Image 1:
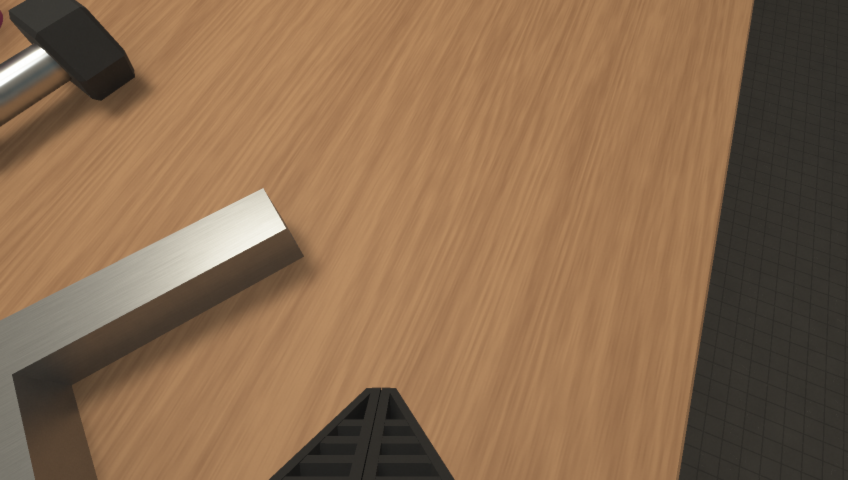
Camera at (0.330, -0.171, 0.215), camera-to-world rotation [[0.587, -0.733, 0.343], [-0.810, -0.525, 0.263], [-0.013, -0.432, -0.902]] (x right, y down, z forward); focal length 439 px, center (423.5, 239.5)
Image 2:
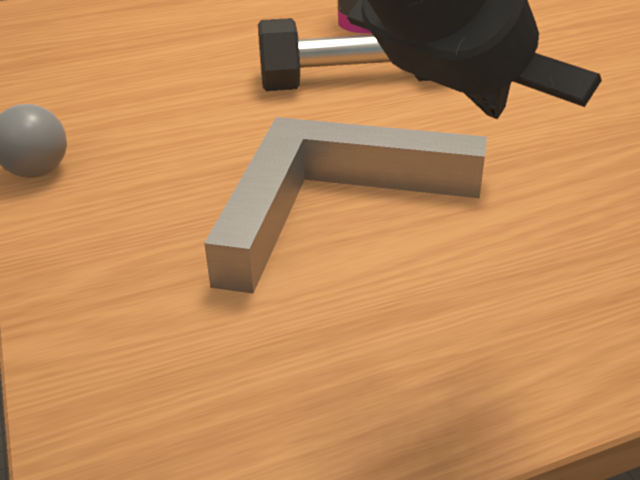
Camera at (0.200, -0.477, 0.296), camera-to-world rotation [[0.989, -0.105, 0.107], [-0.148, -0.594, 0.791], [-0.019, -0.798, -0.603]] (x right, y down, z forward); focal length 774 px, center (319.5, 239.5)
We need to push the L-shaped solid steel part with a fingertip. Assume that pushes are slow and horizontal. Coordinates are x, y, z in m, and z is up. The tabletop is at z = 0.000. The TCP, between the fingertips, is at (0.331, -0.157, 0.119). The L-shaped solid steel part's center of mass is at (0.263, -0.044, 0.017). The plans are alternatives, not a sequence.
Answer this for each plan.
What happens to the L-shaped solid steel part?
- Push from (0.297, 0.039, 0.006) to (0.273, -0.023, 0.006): It slides along with almost no turn.
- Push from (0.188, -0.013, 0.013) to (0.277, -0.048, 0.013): It slides along with almost no turn.
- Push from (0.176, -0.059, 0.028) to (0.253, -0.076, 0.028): It slides, and turns counterclockwise by about 20° (seen from above).
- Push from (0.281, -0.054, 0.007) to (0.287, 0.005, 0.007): It slides, and turns counterclockwise by about 10° (seen from above).
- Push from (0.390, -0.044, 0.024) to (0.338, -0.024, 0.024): It slides, and turns counterclockwise by about 10° (seen from above).
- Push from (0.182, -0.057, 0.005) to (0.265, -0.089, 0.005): It slides, and turns counterclockwise by about 30° (seen from above).
